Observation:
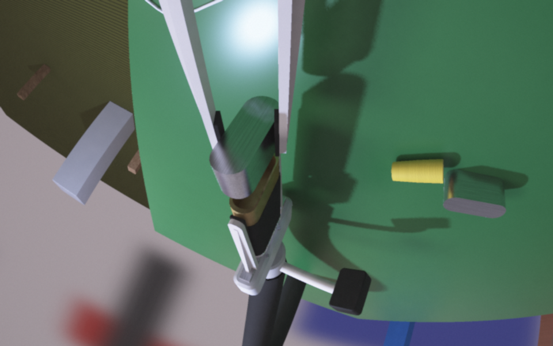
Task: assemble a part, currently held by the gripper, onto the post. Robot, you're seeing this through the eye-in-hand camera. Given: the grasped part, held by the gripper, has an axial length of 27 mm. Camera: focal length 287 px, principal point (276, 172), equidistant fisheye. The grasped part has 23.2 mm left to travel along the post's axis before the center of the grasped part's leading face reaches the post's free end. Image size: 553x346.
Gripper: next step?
Turn the part 2 degrees counterclockwise, as seen from its tail end. Then push it straight on.

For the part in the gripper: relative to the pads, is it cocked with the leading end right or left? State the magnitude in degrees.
2 degrees right

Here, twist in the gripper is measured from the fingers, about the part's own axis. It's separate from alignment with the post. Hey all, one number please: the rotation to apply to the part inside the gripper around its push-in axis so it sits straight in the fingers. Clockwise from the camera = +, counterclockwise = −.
-25°

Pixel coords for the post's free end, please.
(254, 178)

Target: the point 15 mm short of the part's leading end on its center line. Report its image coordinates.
(249, 144)

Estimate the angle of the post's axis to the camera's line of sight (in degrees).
31

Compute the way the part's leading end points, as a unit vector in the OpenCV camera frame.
[0.04, 0.52, 0.85]

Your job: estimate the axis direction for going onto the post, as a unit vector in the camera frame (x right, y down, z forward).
[0.01, 0.53, 0.85]

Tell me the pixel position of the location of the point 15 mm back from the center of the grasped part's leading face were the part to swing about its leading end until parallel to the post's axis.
(249, 144)

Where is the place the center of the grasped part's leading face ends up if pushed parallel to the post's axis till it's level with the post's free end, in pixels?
(254, 178)

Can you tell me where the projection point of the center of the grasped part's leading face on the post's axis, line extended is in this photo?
(251, 159)

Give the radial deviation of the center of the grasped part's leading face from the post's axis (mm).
0
